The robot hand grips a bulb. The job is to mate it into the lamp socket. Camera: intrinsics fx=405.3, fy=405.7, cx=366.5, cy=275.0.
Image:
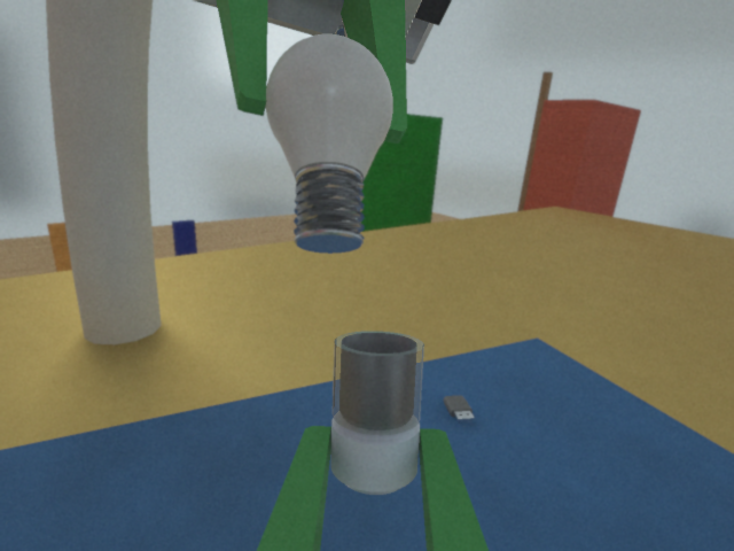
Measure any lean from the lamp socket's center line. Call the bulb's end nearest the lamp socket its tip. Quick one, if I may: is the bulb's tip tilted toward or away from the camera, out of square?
Toward
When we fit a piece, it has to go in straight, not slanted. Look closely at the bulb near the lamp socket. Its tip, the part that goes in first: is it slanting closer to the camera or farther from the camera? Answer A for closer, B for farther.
A
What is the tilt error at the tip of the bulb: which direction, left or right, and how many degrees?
Right, 2°
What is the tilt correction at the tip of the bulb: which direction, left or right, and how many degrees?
Left, 2°
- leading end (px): (329, 244)
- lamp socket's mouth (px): (379, 342)
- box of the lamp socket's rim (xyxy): [341, 332, 416, 353]
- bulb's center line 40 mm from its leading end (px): (330, 67)
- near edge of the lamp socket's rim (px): (381, 353)
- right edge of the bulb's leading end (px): (363, 244)
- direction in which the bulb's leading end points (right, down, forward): [0.01, 0.98, -0.21]
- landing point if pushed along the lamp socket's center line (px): (326, 340)
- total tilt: 19 deg
